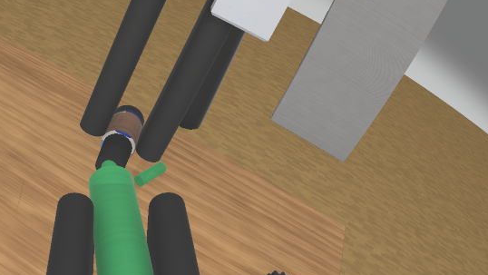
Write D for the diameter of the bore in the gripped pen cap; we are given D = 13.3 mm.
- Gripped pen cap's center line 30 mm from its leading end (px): (121, 248)
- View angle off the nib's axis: 37°
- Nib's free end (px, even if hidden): (103, 182)
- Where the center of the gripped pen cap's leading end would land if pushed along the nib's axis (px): (113, 175)

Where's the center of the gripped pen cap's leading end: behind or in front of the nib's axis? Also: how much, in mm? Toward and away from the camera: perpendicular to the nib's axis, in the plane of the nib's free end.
In front, 4.6 mm

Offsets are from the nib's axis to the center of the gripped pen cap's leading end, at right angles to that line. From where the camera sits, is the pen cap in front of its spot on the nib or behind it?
in front
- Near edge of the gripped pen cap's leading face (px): (117, 165)
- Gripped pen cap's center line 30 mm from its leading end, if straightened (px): (89, 241)

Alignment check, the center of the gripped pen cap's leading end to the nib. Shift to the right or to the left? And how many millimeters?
Left, 2.4 mm

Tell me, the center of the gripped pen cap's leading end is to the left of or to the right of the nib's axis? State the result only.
Right
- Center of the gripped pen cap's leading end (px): (110, 182)
